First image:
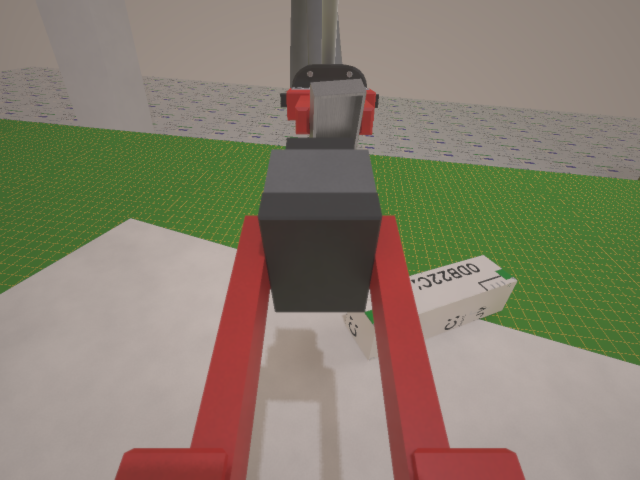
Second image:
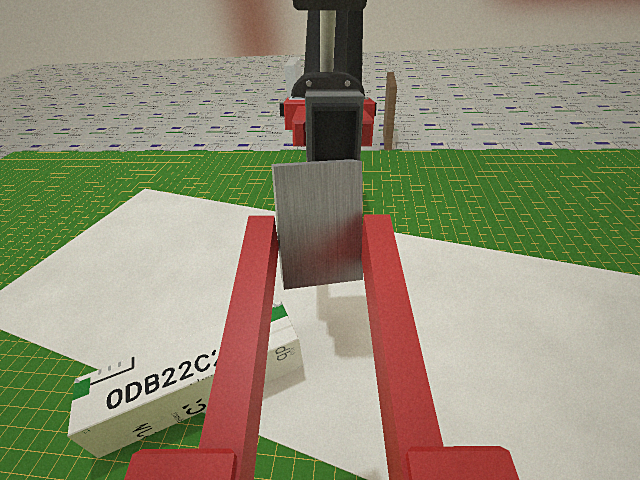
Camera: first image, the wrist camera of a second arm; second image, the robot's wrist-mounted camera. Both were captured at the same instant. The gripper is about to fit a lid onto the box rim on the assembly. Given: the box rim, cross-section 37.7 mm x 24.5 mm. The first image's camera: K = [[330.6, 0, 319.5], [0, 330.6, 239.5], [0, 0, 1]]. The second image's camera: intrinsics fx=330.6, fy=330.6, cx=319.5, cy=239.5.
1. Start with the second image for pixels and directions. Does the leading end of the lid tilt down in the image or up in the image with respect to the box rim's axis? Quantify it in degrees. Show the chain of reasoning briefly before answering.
Leading end at (315, 219)
10 mm back along its center line: (320, 226)
If it were straight, that would be at (314, 232)
The difference has a component of 5.5 px up in the image
At about 2.61 px/mm, that's 5.5 / 2.61 = 2.1 mm
Its rear end leans asin(2.1 / 10) = 12° that way, so its leading end points down in the image
Final answer: 12° down

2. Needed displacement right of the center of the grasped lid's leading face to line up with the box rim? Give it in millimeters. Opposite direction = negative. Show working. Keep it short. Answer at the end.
Leading end at (315, 219), box rim at (334, 144)
Gap along the axis ≈ 69.0 mm
Pushed straight on, it lands at (316, 165)
Its miss has a component of 18.7 px left
Scale that way ≈ 1.84 px/mm
Offset = 18.7 / 1.84 = 10.2 mm
Final answer: +10.2

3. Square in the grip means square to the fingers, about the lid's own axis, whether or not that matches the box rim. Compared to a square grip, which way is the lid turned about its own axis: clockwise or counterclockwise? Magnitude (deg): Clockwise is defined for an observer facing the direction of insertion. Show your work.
Across its leading end, its midline runs from (276, 223) to (352, 216)
Square in the fingers, that would run from (276, 221) to (352, 217)
So it's rolled about 2° counterclockwise
Final answer: 2° counterclockwise

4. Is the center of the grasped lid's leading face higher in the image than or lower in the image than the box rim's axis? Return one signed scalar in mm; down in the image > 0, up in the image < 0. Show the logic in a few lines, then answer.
Leading end at (315, 219), box rim at (334, 144)
Gap along the axis ≈ 69.0 mm
Pushed straight on, it lands at (316, 165)
Its miss has a component of 21.6 px down in the image
Scale that way ≈ 1.84 px/mm
Offset = 21.6 / 1.84 = 11.7 mm
Final answer: +11.7

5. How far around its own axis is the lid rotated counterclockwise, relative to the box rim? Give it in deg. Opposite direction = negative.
+1

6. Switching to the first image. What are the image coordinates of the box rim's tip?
(320, 179)

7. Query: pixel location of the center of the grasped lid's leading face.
(337, 126)

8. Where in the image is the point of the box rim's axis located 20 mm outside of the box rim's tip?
(320, 153)

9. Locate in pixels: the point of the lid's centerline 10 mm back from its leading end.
(333, 115)

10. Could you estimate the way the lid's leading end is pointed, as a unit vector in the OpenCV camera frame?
[0.19, 0.83, -0.52]

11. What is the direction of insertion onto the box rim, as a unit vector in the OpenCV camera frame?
[0.00, 0.72, -0.70]

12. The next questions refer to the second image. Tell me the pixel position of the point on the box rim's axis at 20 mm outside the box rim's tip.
(336, 153)

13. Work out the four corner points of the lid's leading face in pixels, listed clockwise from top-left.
(271, 163), (351, 159), (353, 267), (280, 276)

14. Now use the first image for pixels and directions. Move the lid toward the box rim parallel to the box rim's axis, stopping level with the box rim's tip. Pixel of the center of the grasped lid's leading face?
(343, 202)

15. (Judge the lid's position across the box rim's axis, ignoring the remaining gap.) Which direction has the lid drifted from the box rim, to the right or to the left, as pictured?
It has drifted to the right.

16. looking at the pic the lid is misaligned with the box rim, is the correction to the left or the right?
to the left
